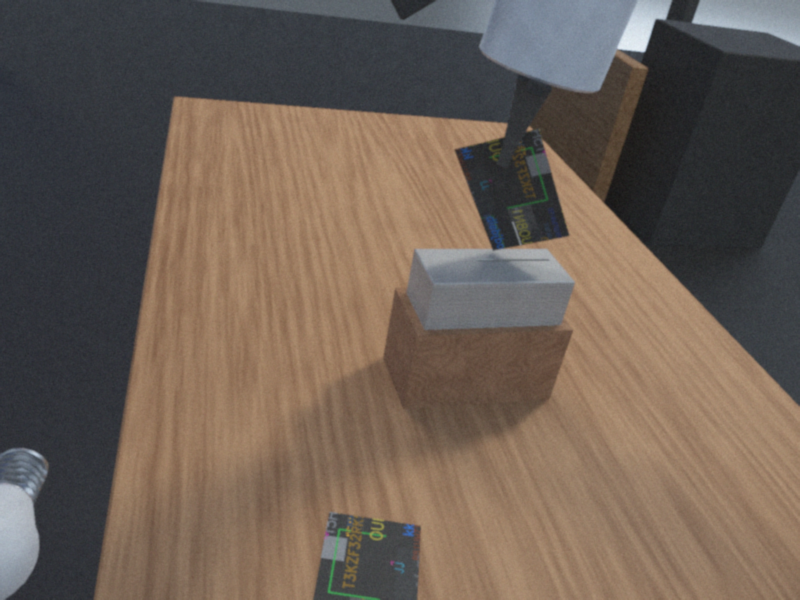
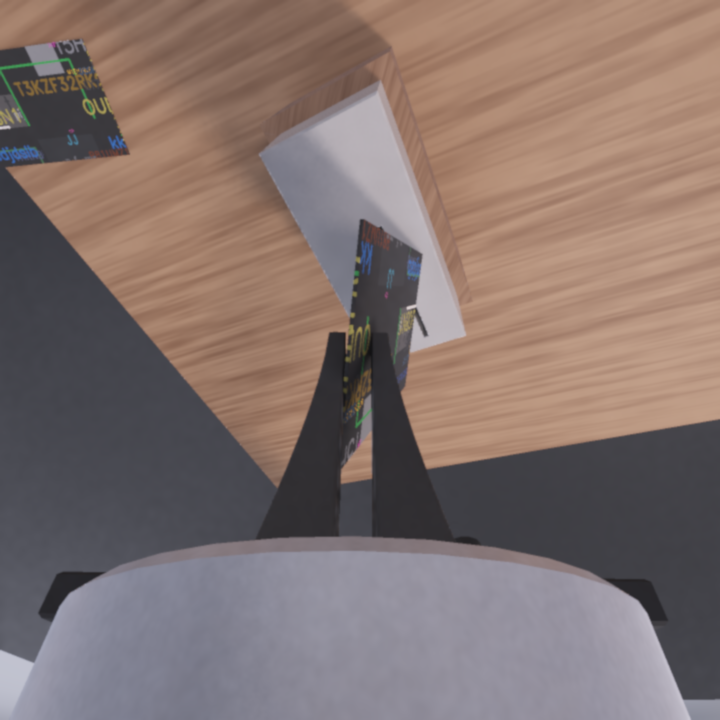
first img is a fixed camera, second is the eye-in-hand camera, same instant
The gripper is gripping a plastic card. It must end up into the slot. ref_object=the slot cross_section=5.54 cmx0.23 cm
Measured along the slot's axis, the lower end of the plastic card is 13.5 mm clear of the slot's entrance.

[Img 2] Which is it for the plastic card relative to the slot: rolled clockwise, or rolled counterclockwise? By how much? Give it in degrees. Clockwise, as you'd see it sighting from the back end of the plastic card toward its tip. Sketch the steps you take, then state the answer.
Across its tip, its midline runs from (404, 382) to (421, 257)
Matched to the slot, that would run from (432, 381) to (392, 261)
So it's rolled about 26° clockwise
So: Clockwise, 26°

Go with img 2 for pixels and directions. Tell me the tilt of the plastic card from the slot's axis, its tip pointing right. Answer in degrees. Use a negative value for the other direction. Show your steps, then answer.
Tip at (412, 322)
50 mm back along its center line: (385, 335)
If it were straight, that would be at (417, 411)
The difference has a component of 27.7 px left
At about 3.33 px/mm, that's 27.7 / 3.33 = 8.3 mm
Its back end leans asin(8.3 / 50) = 10° that way, so its tip points right
So: 10

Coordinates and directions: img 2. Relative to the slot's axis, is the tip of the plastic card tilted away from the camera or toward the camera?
Away

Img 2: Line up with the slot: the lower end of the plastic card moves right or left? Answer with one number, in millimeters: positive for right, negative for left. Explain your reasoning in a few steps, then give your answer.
Tip at (412, 322), slot at (404, 286)
Gap along the axis ≈ 13.5 mm
Pushed straight in, it lands at (411, 304)
Its miss has a component of 6.3 px right
Scale that way ≈ 2.37 px/mm
Offset = 6.3 / 2.37 = 2.7 mm
So: -2.7

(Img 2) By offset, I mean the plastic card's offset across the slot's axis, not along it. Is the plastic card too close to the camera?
No.
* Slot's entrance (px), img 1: (513, 260)
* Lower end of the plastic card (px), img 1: (530, 243)
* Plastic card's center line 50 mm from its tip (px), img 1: (511, 185)
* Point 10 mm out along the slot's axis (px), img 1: (517, 247)
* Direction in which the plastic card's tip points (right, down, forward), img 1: [0.36, 0.70, 0.62]
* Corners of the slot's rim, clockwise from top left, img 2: (376, 228), (381, 226), (428, 335), (423, 337)
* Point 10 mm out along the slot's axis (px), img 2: (405, 299)
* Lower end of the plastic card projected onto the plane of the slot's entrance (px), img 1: (525, 260)

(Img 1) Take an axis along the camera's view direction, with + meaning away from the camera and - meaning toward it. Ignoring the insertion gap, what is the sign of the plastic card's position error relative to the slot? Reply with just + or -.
+
